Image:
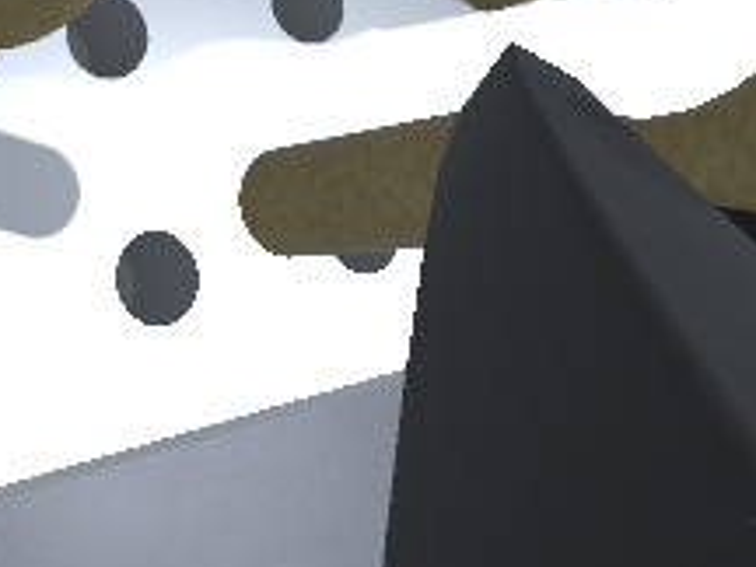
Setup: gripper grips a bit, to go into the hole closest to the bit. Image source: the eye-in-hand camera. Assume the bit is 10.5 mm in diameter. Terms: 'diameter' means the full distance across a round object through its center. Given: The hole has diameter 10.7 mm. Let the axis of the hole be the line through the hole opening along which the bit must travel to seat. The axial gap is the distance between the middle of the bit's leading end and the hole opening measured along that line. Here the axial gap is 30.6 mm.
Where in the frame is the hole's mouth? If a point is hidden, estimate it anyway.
(157,278)
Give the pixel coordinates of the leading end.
(279,203)
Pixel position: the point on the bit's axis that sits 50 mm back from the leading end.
(649,151)
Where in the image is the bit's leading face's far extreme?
(315,198)
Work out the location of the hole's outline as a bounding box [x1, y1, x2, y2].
[115, 229, 199, 327]
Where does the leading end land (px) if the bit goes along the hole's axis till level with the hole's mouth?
(153,224)
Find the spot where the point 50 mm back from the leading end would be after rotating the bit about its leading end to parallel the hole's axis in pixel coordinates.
(624,144)
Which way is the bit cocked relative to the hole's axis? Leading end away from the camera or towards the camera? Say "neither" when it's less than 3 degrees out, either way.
neither
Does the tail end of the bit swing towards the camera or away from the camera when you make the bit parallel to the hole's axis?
towards
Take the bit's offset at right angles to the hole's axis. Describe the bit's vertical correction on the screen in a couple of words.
Move it down
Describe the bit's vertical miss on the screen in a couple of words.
Too far up
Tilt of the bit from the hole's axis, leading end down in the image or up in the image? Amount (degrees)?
up, 0.8 degrees
